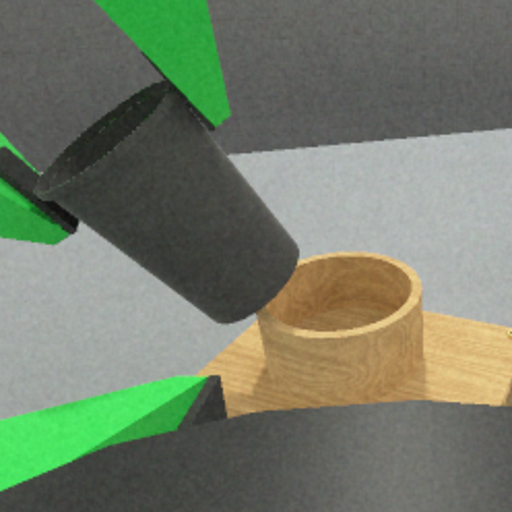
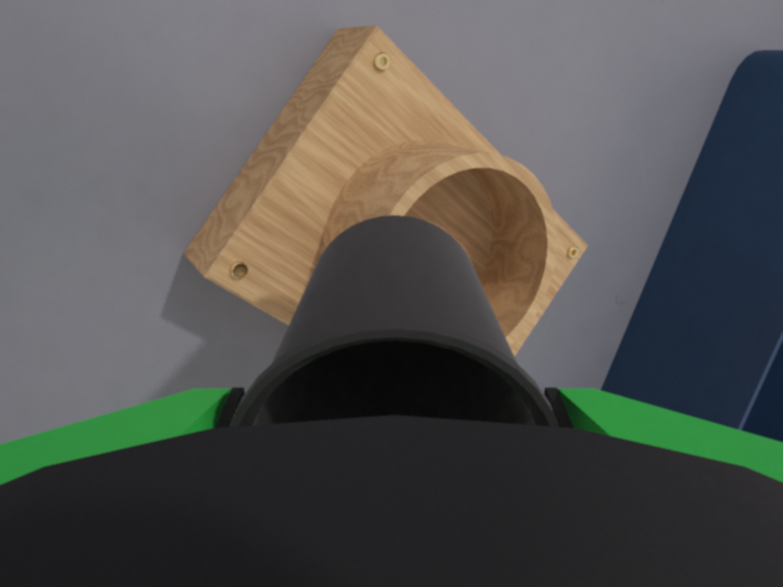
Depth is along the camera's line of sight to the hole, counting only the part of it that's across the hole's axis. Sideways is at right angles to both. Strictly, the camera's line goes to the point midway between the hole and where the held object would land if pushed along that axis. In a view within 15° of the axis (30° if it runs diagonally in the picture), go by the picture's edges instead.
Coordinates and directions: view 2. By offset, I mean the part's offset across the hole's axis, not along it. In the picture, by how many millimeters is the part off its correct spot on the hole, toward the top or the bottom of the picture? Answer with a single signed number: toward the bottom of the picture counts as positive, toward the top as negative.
+12.6 mm

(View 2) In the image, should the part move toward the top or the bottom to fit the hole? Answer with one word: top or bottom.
top

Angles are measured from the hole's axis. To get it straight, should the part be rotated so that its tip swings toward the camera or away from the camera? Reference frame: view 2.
Toward the camera

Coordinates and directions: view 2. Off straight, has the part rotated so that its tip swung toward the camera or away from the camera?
Away from the camera

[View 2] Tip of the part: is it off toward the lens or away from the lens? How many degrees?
Away from the lens, 24°

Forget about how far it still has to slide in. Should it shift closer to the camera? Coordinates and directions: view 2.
No

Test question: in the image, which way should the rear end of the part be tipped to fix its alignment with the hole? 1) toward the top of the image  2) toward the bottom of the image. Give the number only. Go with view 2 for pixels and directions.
1

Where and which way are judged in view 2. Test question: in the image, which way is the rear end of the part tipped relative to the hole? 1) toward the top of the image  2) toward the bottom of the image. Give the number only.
2

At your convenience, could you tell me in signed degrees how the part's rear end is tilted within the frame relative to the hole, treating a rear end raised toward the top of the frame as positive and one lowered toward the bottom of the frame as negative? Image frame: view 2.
-19°
